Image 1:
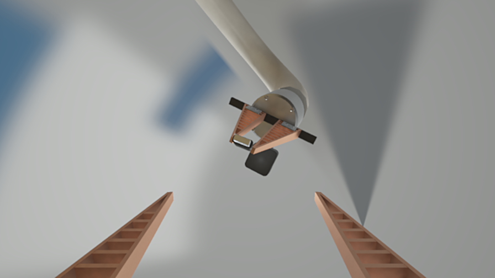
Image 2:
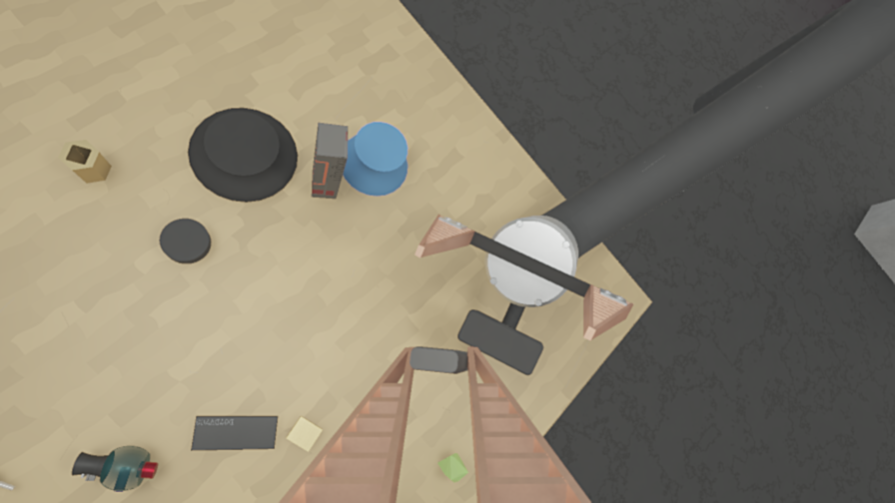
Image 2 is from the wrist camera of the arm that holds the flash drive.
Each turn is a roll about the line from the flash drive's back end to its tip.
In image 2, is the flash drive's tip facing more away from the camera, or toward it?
Away

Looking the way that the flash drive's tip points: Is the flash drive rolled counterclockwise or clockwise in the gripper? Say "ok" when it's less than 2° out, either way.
Clockwise
